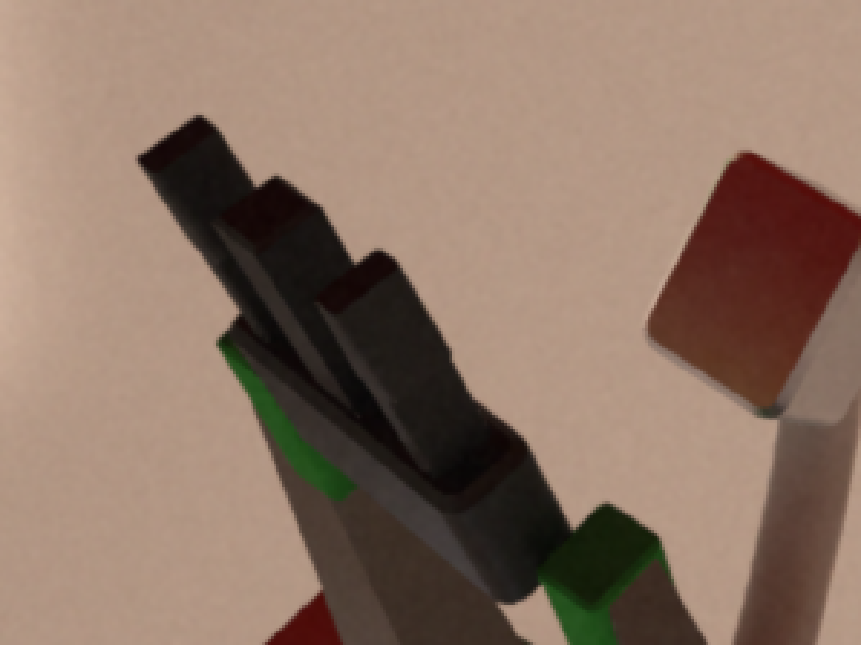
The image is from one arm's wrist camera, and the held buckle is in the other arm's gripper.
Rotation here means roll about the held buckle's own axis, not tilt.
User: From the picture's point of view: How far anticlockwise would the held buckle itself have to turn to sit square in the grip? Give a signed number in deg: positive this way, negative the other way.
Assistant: 4.8
